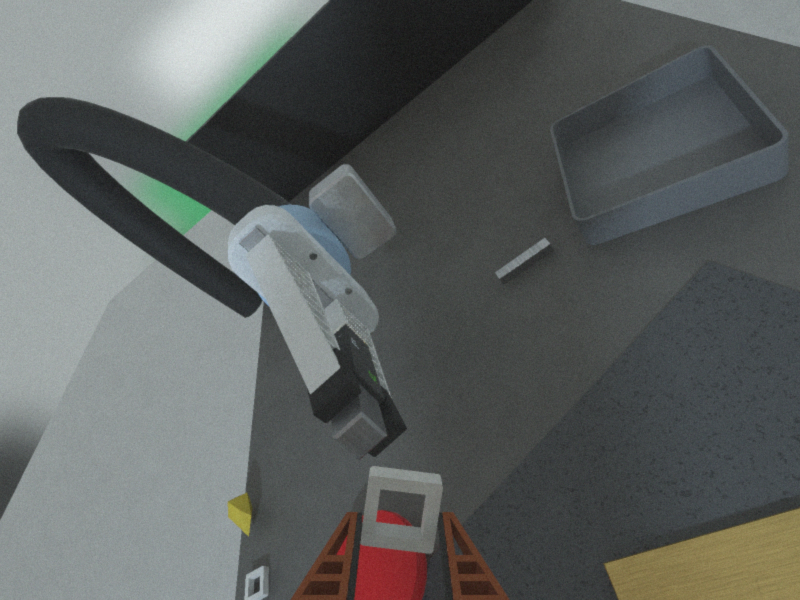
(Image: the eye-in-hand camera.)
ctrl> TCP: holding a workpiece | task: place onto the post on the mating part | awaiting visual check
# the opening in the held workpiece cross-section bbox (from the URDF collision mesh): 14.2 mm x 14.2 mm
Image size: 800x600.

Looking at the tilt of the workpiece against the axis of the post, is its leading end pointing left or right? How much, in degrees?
8° right
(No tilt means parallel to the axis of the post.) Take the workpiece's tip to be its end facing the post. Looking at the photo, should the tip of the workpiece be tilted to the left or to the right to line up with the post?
To the left.
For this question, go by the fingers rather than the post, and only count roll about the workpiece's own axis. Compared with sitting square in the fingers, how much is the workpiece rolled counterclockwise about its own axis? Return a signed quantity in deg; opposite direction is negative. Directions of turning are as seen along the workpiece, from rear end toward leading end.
-8
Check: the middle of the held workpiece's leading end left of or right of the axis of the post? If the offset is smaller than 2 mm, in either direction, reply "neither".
right
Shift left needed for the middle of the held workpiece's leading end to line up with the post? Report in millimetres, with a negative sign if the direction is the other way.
+8.2
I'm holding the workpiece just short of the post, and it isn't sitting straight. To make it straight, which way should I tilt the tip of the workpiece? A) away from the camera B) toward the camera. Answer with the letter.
B
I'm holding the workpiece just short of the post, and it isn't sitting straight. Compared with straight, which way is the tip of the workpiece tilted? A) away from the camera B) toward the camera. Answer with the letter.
A
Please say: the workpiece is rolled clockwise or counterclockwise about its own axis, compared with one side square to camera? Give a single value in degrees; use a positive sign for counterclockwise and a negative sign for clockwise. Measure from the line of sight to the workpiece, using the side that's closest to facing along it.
-9
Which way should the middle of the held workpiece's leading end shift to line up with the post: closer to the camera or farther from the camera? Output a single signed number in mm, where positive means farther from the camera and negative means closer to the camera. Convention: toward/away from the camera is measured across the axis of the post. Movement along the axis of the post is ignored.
-11.0
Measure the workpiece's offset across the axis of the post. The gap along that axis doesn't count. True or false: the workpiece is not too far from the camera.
False
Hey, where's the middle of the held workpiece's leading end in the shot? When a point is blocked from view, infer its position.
[401, 503]
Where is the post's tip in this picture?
[360, 438]
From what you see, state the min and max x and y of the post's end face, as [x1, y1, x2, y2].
[337, 417, 383, 458]
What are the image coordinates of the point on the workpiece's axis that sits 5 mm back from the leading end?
[401, 512]
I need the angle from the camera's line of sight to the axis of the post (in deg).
33
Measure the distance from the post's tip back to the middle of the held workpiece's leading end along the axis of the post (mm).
22.4
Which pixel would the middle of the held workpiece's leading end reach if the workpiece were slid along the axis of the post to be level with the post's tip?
[389, 458]
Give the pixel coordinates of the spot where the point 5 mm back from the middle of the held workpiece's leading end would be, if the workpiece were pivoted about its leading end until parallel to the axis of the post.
[404, 515]
